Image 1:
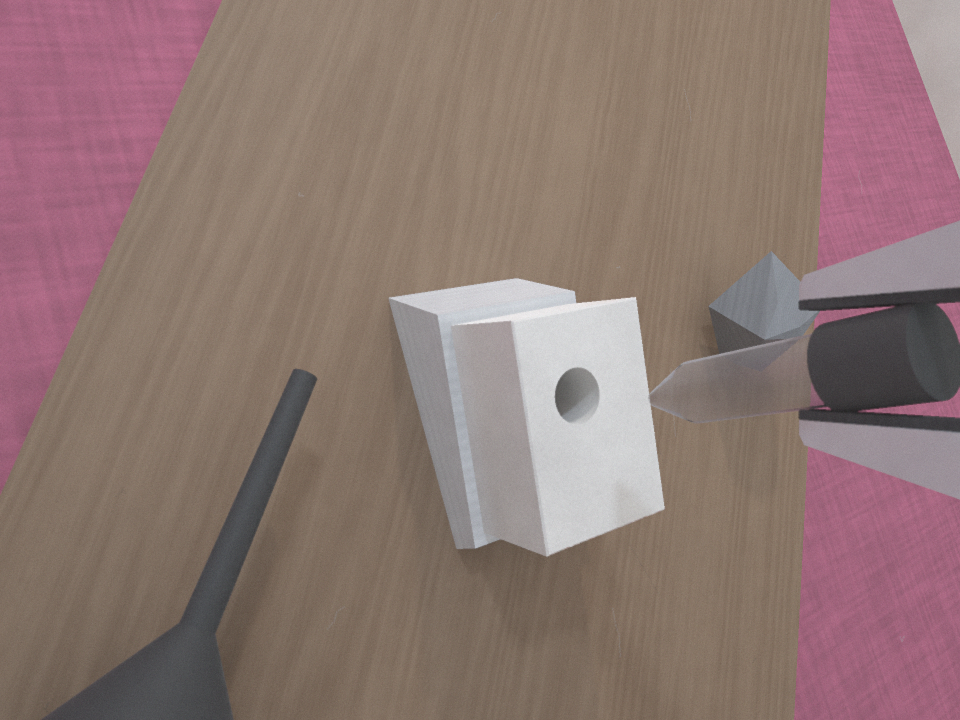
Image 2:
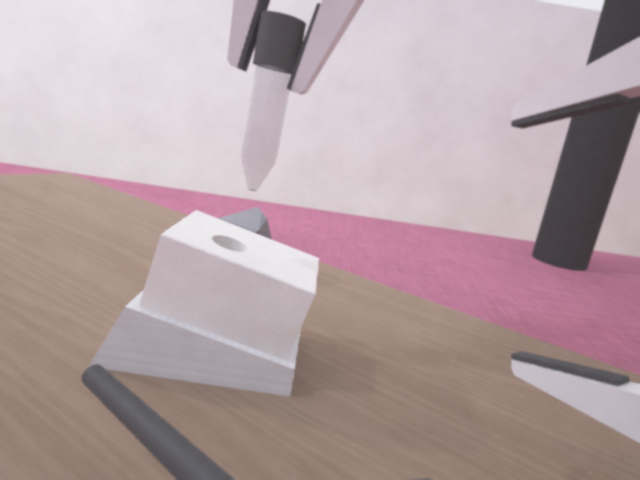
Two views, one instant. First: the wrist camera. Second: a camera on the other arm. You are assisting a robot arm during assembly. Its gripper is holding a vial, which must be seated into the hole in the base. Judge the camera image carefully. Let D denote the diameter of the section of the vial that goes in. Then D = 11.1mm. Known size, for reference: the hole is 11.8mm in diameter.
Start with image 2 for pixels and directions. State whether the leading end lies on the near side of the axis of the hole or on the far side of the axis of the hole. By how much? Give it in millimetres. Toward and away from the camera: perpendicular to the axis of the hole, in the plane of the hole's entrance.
3.4 mm to the far side
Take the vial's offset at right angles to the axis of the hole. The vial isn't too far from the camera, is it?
Yes, it is.
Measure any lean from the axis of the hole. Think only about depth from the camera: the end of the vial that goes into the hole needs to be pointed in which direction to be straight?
Away from the camera
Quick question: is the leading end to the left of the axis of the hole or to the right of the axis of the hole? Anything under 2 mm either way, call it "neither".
neither
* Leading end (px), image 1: x=653, y=399
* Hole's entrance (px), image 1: x=577, y=395
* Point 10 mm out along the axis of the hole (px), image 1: x=610, y=397
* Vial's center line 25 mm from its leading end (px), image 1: x=766, y=379
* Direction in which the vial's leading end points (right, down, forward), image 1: [-0.52, 0.17, 0.84]
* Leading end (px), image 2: x=252, y=190
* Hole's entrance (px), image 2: x=229, y=243
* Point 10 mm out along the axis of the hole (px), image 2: x=239, y=214
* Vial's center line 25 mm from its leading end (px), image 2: x=267, y=109
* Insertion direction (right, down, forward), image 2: [-0.37, 0.89, 0.26]
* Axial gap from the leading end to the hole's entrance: 18.1 mm
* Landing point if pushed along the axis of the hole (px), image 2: x=233, y=240
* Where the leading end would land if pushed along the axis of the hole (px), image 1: x=591, y=395
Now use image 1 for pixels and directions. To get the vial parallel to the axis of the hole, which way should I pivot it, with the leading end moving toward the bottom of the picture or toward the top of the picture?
Up
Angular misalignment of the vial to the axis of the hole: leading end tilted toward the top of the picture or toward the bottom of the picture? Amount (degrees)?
10° down
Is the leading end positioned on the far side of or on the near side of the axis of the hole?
Far side
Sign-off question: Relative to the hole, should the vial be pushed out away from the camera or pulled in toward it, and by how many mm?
In toward the camera, 3.5 mm
